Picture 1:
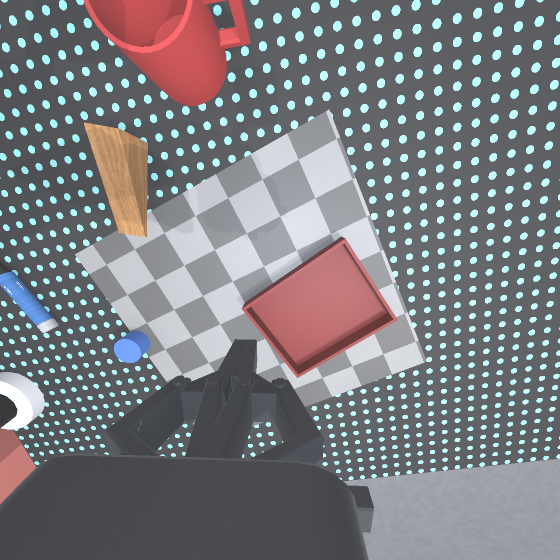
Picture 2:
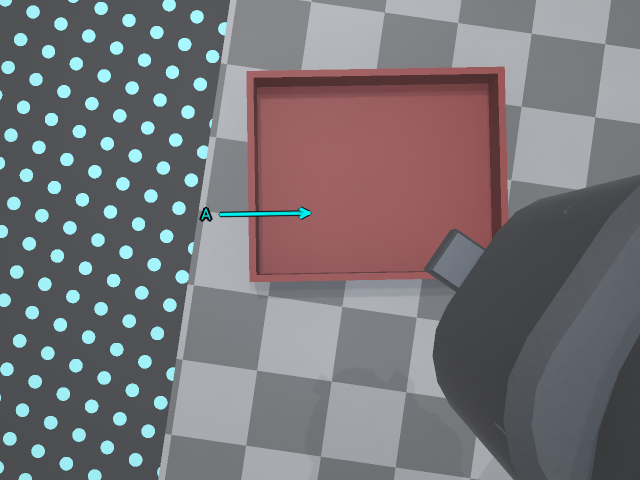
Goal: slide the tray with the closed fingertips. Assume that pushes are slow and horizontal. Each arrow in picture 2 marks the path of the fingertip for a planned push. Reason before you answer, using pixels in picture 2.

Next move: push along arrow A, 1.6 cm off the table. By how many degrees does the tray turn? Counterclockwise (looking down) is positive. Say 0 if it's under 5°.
Center of mass: (374, 177)
Path: (220, 214) to (308, 212)
Looking along the push, its line passes 2.1 cm right of the center of mass.
Pushing on the right turns it counterclockwise.
Answer: 8
